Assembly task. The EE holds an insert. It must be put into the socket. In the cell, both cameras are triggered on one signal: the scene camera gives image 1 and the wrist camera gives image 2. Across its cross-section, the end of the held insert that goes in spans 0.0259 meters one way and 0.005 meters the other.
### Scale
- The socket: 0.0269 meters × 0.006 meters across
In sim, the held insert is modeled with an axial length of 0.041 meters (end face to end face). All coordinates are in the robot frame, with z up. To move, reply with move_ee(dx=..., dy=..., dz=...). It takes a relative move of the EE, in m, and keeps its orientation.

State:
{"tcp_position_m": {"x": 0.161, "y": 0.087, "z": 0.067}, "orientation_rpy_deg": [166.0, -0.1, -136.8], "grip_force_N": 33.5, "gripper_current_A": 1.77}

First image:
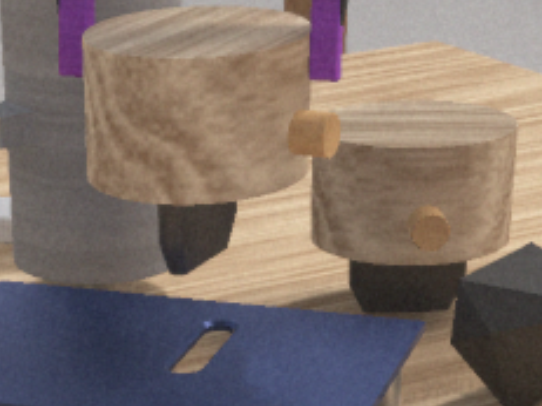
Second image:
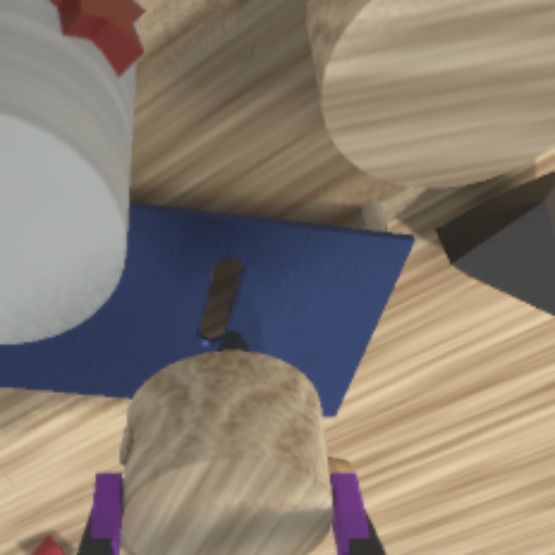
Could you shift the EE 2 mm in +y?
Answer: move_ee(dx=0.000, dy=0.002, dz=0.000)
